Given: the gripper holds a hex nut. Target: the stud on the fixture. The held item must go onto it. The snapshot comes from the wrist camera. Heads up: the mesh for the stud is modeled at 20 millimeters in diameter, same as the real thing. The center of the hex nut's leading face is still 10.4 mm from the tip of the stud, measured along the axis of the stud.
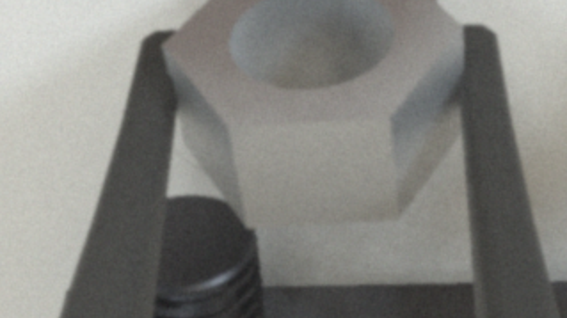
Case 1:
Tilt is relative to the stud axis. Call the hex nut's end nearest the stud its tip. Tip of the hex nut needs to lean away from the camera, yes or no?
No
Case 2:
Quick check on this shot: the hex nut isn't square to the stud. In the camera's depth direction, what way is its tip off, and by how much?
Away from the camera, 5°
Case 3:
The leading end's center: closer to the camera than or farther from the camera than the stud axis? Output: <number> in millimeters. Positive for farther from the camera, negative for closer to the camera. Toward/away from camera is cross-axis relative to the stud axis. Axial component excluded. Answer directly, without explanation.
+5.5
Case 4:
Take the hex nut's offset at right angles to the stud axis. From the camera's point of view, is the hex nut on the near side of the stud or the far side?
The far side.
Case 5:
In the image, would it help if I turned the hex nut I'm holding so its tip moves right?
No
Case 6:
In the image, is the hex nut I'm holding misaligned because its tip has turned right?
Yes
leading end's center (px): [324, 137]
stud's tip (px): [183, 239]
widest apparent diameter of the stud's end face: 139 px
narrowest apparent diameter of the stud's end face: 91 px
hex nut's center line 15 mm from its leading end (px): [313, 48]
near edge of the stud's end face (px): [184, 286]
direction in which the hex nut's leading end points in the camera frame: [0.07, 0.74, 0.67]
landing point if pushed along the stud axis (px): [327, 198]
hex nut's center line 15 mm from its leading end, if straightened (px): [320, 41]
